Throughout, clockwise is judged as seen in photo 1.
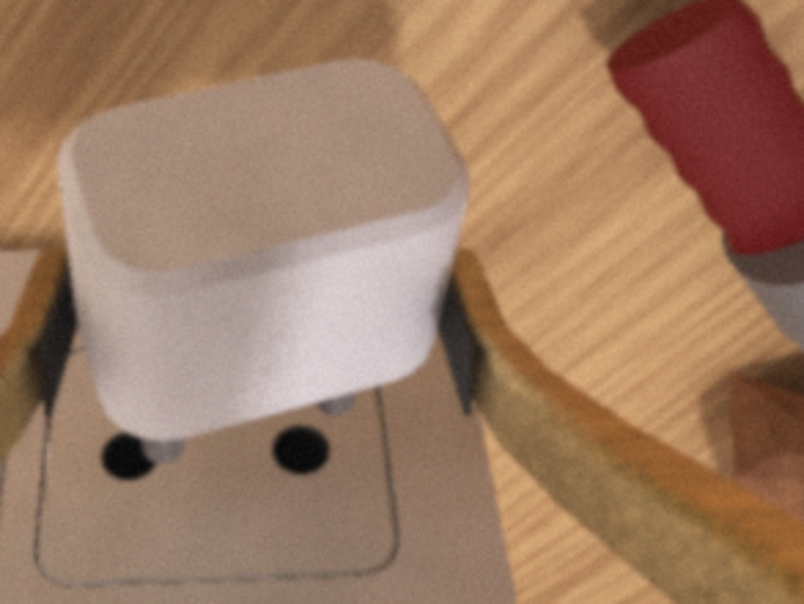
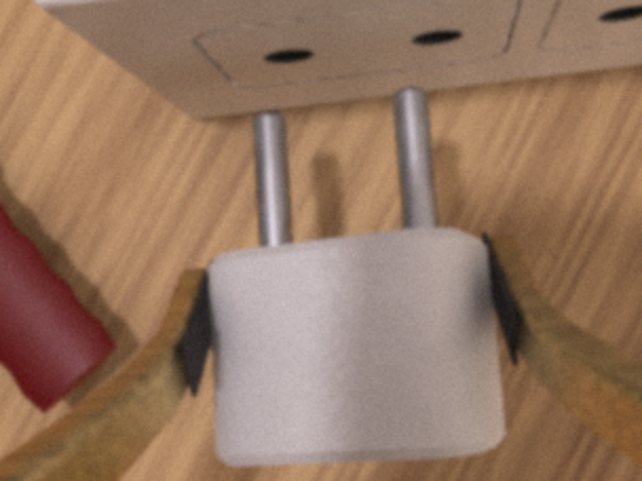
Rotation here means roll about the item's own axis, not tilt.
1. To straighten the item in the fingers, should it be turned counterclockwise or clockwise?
clockwise
